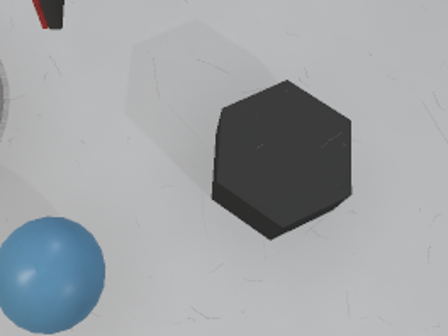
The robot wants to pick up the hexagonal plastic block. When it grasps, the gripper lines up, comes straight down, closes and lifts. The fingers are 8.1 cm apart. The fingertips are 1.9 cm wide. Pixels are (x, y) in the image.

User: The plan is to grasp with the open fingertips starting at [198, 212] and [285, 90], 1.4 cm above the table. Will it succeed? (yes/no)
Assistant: yes
